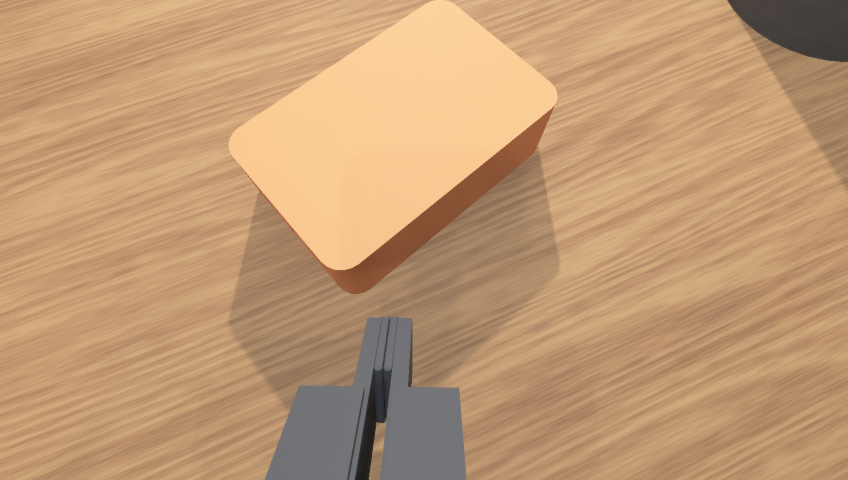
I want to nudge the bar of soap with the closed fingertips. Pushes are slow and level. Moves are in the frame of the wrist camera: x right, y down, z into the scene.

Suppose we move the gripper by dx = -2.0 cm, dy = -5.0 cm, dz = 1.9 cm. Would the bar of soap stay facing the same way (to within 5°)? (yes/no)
no
